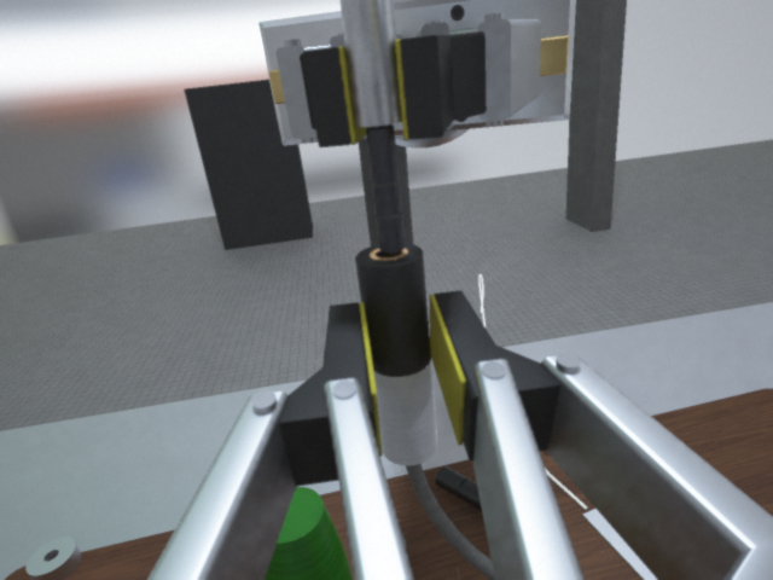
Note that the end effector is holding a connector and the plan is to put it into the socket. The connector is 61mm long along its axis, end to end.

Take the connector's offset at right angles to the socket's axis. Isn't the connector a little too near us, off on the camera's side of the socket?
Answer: Yes
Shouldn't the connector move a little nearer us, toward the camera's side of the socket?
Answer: No
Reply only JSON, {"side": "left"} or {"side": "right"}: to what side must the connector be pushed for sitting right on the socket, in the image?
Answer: {"side": "left"}
